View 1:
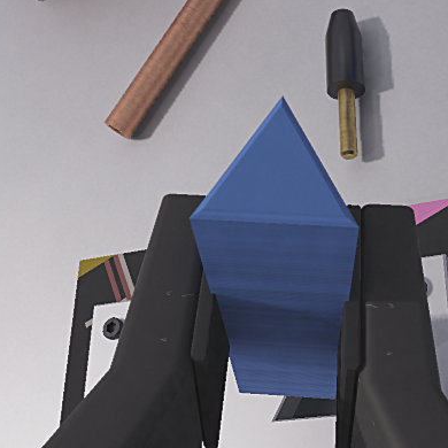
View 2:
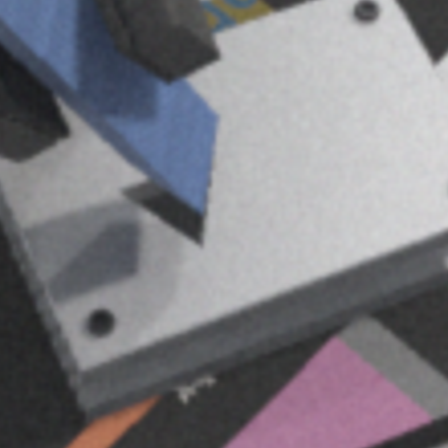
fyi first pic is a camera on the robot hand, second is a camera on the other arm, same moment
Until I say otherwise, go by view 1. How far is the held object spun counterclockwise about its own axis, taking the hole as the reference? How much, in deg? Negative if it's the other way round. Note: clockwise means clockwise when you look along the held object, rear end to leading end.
-4
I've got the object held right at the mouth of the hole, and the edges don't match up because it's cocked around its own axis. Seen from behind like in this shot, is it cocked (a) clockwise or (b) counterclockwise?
a
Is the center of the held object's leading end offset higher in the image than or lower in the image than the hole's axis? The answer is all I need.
Higher
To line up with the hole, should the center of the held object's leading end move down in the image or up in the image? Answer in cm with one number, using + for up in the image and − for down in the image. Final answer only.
-0.08
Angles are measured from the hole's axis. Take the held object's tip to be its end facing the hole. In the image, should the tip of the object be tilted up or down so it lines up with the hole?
down
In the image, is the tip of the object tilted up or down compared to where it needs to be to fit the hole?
up
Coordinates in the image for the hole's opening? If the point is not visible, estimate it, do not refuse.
(316, 388)
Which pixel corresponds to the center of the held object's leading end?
(288, 369)
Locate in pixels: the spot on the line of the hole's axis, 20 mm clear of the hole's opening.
(267, 356)
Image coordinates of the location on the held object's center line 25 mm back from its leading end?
(285, 324)
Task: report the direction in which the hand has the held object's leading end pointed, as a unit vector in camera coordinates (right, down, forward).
[0.04, 0.49, 0.87]
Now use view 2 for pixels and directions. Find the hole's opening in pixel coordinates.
(177, 196)
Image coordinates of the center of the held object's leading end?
(184, 166)
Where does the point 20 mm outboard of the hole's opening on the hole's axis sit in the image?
(177, 128)
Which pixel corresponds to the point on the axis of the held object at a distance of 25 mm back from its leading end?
(117, 97)
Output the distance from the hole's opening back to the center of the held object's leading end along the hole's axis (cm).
0.99
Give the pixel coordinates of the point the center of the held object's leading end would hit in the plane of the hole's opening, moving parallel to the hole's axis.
(184, 199)
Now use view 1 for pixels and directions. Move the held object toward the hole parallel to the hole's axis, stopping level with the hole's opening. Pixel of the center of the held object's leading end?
(311, 384)
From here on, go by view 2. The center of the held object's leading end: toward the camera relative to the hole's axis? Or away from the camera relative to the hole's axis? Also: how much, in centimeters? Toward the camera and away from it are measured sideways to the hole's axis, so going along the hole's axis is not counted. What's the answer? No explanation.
0.04 cm toward
